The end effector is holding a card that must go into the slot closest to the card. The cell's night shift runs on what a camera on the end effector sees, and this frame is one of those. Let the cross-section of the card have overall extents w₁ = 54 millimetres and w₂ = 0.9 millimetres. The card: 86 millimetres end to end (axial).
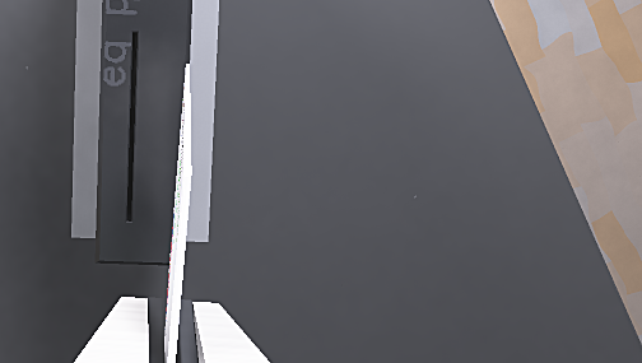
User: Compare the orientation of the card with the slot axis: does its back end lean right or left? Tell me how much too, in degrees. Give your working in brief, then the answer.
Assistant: Tip at (179, 170)
50 mm back along its center line: (174, 260)
If it were straight, that would be at (192, 246)
The difference has a component of 17.8 px left
At about 5.86 px/mm, that's 17.8 / 5.86 = 3.0 mm
Its back end leans asin(3.0 / 50) = 3° that way, so its tip points right
Answer: Left, 3°

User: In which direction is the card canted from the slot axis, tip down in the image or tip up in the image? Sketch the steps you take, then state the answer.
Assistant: Tip at (179, 170)
50 mm back along its center line: (174, 260)
If it were straight, that would be at (192, 246)
The difference has a component of 14.4 px down in the image
At about 5.67 px/mm, that's 14.4 / 5.67 = 2.5 mm
Its back end leans asin(2.5 / 50) = 3° that way, so its tip points up in the image
Answer: Up

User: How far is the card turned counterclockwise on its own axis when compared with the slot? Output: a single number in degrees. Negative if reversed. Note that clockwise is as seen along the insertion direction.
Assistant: -2

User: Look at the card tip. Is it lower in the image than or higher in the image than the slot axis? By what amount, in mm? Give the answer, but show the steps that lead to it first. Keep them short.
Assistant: Tip at (179, 170), slot at (132, 128)
Gap along the axis ≈ 21.2 mm
Pushed straight in, it lands at (175, 150)
Its miss has a component of 22.5 px down in the image
Scale that way ≈ 3.46 px/mm
Offset = 22.5 / 3.46 = 6.5 mm
Answer: Lower, 6.5 mm
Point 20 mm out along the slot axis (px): (129, 143)
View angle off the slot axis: 11°
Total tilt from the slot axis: 5°
